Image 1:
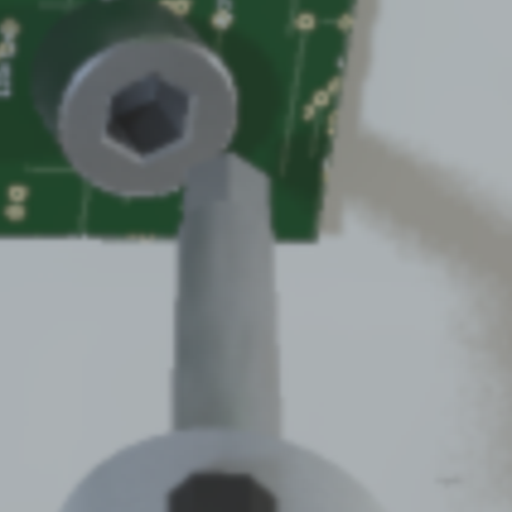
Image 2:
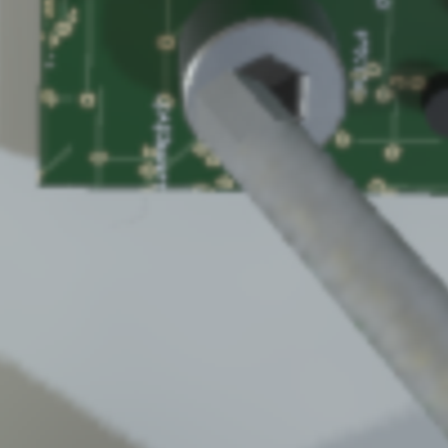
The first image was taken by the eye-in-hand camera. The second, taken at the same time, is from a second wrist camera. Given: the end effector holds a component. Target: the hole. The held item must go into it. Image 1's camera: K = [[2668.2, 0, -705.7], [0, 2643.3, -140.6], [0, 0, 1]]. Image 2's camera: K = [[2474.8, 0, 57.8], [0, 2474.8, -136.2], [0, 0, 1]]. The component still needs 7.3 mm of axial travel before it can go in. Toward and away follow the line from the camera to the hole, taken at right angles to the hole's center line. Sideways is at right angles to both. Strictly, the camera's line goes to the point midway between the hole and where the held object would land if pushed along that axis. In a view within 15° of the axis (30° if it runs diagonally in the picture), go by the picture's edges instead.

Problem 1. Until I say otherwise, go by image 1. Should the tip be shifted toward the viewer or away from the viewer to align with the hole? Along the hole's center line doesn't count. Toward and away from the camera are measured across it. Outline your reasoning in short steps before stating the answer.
Image 1: tip at [225, 190], hole at [149, 118]
Image 2: tip at [226, 104], hole at [265, 96]
Let g be the gap along the axis, d the offset away from image 1's camera, and s the offset to the right in image 1
s ≈ 1.4 mm
In image 1 it looks 7.6 mm out along the axis: 0.5 g + 0.87 d - 0.01 s = 7.6
In image 2 it looks 0.1 mm out along the axis: 0.43 g - 0.8 d + 0.41 s = 0.1
Solving: g = 7.3 mm, d = 4.5 mm
So: Toward
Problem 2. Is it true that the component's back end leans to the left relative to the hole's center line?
Yes
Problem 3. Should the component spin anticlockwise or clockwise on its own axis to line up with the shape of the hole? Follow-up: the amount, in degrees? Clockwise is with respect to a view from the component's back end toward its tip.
Clockwise, 1°
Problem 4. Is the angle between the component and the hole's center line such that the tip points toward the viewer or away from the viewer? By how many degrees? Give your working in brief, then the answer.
Tip at [225, 190]
30 mm back along its center line: [226, 365]
If it were straight, that would be at [374, 387]
The difference has a component of 83.2 px toward the viewer
At about 12.95 px/mm, that's 83.2 / 12.95 = 6.4 mm
Its back end leans asin(6.4 / 30) = 12° that way, so its tip points away from the viewer
So: Away, 12°
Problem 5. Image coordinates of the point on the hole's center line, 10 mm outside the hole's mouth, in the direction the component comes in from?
[189, 173]
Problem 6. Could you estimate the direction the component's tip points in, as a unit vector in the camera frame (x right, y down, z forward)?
[0.31, -0.28, 0.91]
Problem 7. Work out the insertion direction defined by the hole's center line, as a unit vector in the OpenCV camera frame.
[0.00, -0.32, 0.95]
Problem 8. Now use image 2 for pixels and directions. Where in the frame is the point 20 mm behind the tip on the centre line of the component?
[325, 219]
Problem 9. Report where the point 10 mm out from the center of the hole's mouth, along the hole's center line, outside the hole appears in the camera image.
[275, 148]
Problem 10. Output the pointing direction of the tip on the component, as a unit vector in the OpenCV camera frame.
[-0.31, -0.35, 0.88]
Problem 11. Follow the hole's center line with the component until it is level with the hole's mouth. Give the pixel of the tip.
[220, 67]
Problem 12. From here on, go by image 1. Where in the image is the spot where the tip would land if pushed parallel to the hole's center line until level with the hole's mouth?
[194, 150]
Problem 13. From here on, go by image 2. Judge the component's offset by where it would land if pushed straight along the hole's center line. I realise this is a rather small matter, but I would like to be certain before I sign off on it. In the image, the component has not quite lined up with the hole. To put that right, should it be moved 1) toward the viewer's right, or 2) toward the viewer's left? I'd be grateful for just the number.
1
